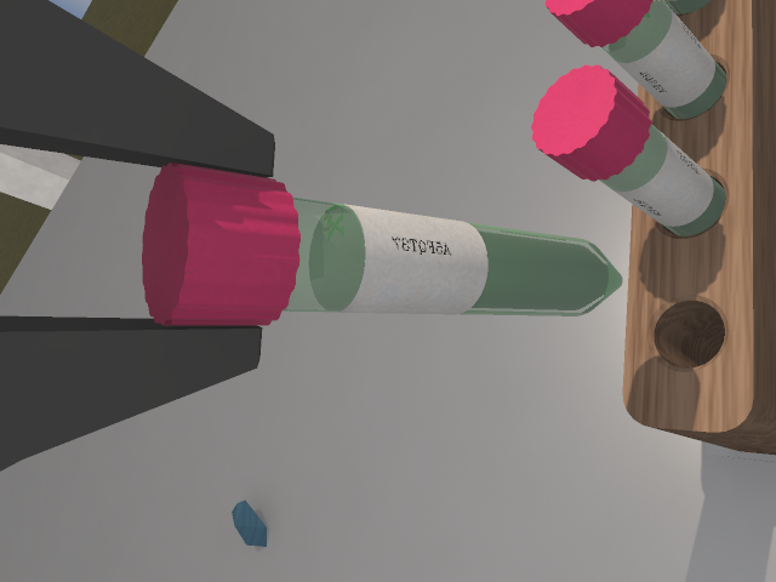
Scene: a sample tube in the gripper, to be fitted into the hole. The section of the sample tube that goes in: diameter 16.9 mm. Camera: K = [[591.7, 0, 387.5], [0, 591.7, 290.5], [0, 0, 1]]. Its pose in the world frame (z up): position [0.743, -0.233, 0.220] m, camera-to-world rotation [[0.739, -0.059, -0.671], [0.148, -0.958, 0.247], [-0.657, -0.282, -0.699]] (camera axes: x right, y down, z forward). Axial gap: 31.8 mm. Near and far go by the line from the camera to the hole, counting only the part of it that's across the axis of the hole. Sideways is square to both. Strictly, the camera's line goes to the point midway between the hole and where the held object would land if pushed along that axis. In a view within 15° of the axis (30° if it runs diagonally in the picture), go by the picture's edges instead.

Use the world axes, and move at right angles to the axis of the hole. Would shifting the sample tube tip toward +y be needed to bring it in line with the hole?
No

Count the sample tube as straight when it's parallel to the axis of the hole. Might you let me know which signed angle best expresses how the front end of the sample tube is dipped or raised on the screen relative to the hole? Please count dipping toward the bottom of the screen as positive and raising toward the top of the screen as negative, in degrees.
-13°

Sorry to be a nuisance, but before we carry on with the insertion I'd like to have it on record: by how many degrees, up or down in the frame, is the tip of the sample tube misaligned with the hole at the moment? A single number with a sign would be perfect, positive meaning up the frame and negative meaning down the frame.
+13°

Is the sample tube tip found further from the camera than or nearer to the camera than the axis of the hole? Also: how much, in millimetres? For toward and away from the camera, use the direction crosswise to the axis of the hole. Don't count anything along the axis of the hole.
4.4 mm further

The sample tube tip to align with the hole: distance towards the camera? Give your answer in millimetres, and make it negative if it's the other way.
4.4

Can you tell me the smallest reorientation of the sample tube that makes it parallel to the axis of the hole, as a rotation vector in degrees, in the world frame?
[-13, 3, -2]

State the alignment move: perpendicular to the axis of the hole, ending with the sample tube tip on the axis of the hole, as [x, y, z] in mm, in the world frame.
[2.1, -5.0, 0.3]
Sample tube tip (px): [614, 280]
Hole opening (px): [685, 332]
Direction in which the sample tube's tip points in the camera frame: [0.81, 0.04, 0.59]
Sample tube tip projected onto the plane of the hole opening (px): [677, 314]
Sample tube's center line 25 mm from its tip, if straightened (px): [550, 246]
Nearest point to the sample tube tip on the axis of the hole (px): [621, 300]
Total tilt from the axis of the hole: 14°
